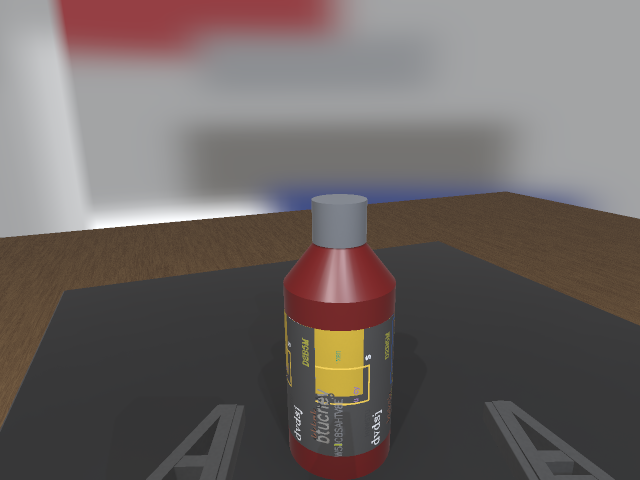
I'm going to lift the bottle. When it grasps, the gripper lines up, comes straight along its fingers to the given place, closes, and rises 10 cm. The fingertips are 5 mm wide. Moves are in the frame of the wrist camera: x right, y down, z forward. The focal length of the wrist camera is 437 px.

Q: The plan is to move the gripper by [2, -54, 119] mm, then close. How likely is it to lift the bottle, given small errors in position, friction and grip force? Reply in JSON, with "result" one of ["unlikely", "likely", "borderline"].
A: {"result": "likely"}

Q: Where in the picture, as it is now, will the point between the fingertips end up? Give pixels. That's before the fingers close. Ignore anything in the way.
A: [344, 212]

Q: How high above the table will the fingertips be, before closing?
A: 138 mm
